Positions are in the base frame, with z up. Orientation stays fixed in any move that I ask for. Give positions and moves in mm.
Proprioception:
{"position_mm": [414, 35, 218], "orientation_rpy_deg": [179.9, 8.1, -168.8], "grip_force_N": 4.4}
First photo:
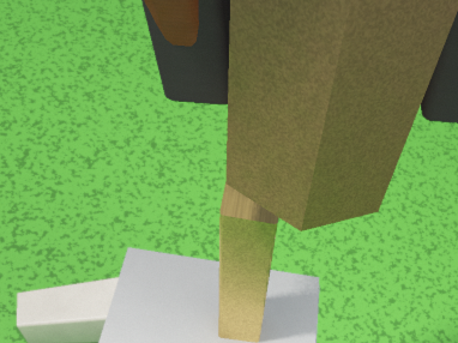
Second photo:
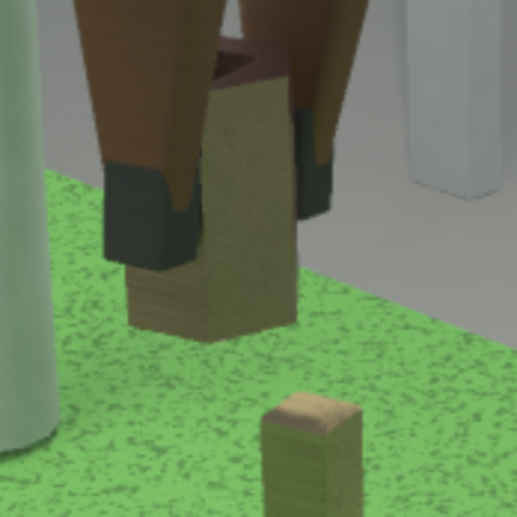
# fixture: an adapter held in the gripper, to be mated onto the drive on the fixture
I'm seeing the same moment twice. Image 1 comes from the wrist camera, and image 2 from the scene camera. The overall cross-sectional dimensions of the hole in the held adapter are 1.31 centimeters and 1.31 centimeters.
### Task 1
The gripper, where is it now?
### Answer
[414, 35, 218]
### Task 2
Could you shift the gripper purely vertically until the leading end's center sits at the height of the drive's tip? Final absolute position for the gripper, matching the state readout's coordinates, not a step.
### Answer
[414, 35, 198]
